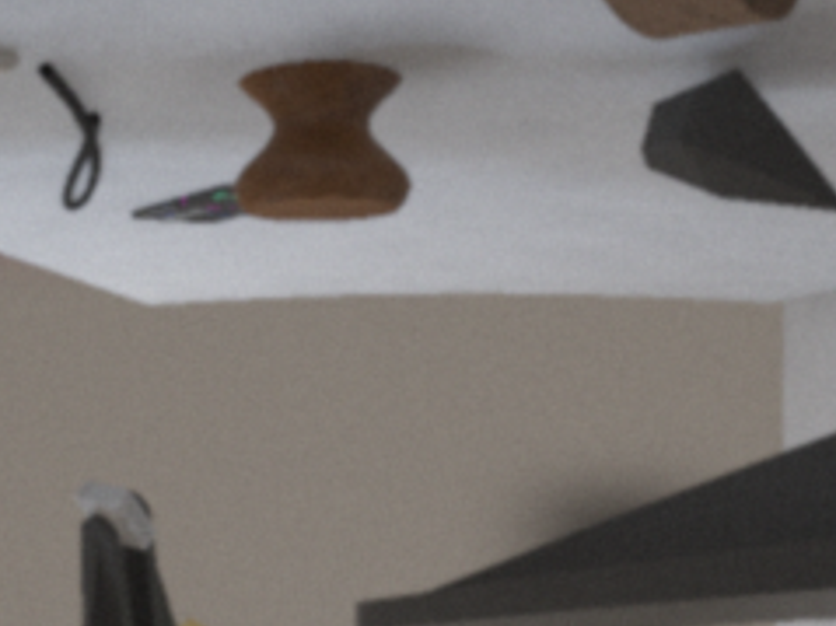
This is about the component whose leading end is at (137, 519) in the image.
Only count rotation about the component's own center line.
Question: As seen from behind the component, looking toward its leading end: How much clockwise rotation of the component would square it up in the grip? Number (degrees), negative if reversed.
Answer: -15
